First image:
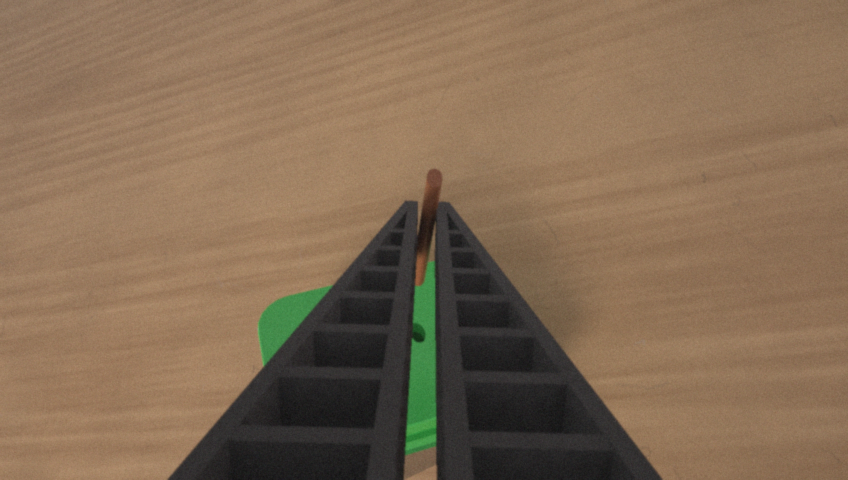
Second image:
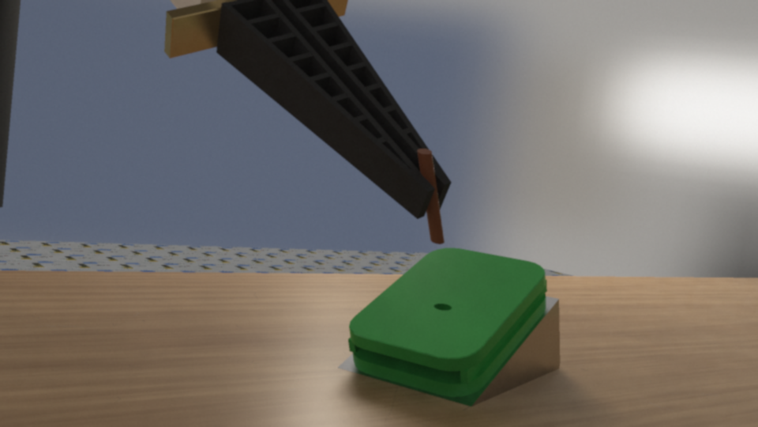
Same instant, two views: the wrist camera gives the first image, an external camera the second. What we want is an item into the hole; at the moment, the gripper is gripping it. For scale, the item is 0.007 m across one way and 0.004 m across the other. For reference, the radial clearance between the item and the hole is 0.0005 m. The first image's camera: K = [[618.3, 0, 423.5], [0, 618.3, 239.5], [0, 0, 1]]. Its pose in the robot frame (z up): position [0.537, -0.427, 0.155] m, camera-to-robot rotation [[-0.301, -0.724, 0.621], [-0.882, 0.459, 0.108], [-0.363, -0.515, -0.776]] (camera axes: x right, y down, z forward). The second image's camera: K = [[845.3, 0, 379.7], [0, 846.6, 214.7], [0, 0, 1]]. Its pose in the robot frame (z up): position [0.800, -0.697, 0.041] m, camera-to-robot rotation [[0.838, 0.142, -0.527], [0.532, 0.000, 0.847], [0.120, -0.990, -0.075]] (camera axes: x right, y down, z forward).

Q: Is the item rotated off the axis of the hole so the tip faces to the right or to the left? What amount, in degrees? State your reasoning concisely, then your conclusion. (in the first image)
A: Tip at (418, 276)
30 mm back along its center line: (430, 204)
If it were straight, that would be at (419, 205)
The difference has a component of 11.1 px to the right
At about 3.86 px/mm, that's 11.1 / 3.86 = 2.9 mm
Its rear end leans asin(2.9 / 30) = 6° that way, so its tip points to the left
Answer: 6 deg left
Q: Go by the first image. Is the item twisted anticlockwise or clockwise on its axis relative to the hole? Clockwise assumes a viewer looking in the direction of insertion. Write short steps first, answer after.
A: Across its tip, its midline runs from (411, 276) to (425, 277)
Matched to the hole, that would run from (412, 277) to (424, 275)
So it's rolled about 19° clockwise
Answer: Clockwise
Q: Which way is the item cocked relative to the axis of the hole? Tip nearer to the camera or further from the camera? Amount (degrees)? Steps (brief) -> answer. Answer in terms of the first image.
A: If it were straight, the item would be seen about 37° from end-on
It's seen about 39° from end-on
Its rear end leans 39 - 37 = 2° further from the camera, so its tip points nearer to the camera
Answer: 2 deg nearer
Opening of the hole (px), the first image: (417, 332)
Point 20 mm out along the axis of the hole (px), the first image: (417, 297)
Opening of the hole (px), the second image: (442, 307)
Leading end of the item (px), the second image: (437, 240)
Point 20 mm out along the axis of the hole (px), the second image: (439, 263)
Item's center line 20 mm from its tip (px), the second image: (431, 196)
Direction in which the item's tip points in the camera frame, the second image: [0.16, 0.87, 0.47]
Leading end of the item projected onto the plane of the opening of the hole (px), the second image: (442, 307)
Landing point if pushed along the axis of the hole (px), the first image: (417, 332)
